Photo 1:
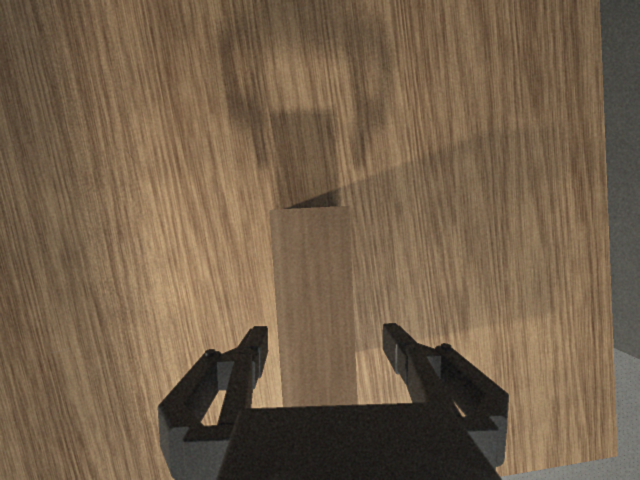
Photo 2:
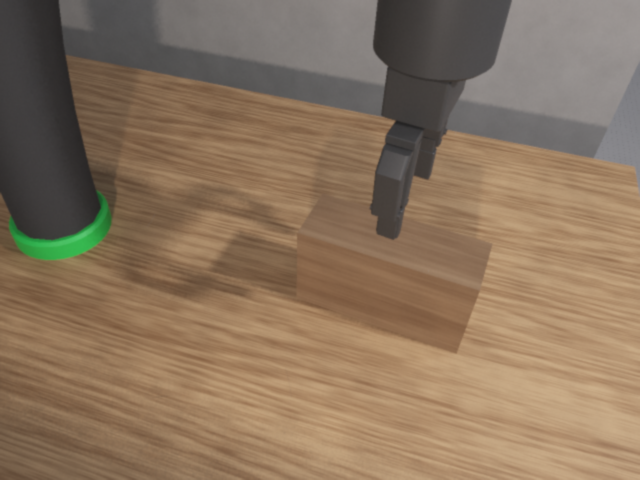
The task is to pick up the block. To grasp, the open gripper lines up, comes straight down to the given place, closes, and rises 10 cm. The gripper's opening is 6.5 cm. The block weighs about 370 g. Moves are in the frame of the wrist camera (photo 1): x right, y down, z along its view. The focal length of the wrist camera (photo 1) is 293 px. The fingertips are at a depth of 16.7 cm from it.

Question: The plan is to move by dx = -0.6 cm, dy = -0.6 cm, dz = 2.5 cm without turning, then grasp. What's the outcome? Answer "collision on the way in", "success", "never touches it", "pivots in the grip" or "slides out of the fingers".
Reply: never touches it

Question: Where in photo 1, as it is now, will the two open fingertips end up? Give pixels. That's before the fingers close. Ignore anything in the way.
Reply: (265, 317) and (364, 315)

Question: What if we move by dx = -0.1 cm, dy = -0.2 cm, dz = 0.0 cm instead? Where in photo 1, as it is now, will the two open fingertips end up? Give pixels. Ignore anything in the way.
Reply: (266, 335) and (380, 332)

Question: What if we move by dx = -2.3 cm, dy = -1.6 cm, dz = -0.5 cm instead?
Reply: (225, 312) and (343, 310)
